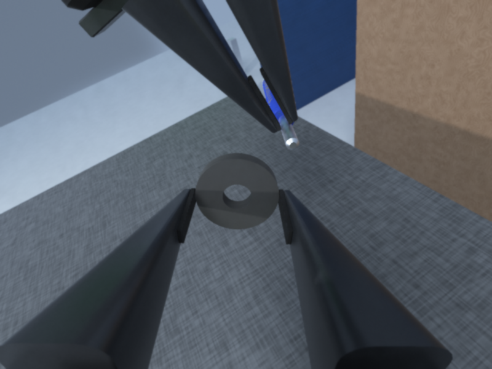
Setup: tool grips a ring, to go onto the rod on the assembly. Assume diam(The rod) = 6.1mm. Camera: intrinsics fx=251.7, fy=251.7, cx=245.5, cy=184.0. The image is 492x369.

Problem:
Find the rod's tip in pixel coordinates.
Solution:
(293, 145)

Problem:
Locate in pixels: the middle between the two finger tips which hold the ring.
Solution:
(237, 194)

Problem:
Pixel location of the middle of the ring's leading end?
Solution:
(237, 189)

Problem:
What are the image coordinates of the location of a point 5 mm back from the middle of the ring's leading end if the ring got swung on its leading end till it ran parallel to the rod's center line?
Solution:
(237, 195)

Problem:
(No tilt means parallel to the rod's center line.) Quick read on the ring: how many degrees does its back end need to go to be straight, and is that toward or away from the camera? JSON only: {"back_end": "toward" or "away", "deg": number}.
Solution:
{"back_end": "away", "deg": 4}

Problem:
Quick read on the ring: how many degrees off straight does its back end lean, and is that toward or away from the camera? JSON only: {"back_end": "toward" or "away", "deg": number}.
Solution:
{"back_end": "toward", "deg": 4}

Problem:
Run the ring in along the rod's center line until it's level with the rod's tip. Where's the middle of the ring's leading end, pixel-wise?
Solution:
(237, 184)

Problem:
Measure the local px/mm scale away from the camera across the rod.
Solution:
2.0

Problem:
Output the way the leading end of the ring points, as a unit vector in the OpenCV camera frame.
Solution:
[0.00, -0.51, 0.86]

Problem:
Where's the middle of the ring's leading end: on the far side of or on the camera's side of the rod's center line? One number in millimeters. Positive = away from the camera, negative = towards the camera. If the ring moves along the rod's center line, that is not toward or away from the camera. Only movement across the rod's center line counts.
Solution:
+17.6

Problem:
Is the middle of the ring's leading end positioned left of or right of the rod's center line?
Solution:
left
